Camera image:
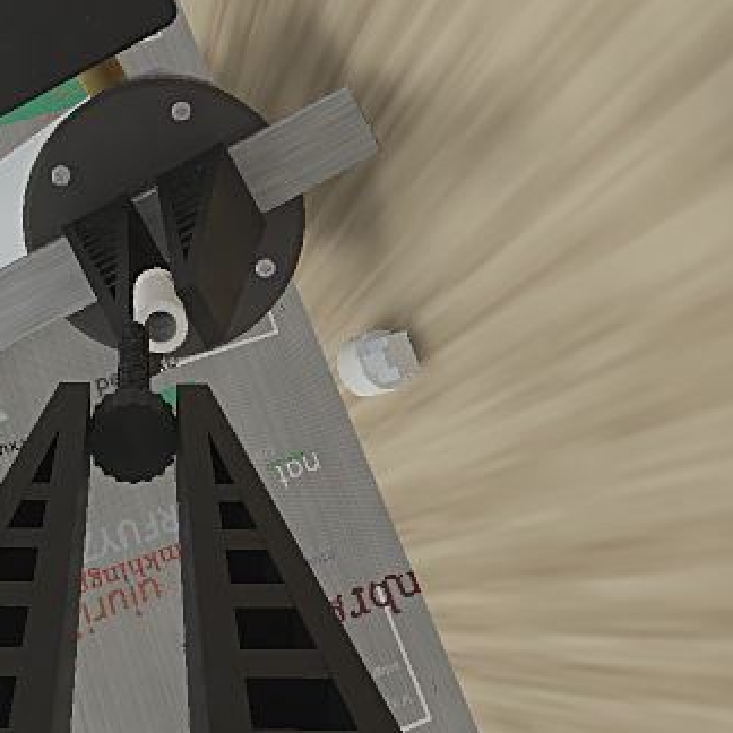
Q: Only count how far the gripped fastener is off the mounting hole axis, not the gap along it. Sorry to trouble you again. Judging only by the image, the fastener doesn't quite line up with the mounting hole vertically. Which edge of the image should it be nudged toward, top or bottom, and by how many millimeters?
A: Bottom, 2.3 mm
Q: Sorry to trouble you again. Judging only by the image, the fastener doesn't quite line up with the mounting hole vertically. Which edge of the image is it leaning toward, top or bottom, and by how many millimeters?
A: Top, 2.3 mm
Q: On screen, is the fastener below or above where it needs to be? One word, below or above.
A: above
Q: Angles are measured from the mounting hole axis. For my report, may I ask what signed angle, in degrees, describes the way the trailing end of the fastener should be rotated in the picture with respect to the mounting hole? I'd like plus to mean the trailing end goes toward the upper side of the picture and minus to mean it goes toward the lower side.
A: +9.6°
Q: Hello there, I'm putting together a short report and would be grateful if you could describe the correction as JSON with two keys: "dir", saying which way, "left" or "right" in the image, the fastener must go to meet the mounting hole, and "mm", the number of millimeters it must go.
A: {"dir": "right", "mm": 3.8}
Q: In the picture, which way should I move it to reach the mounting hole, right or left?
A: right
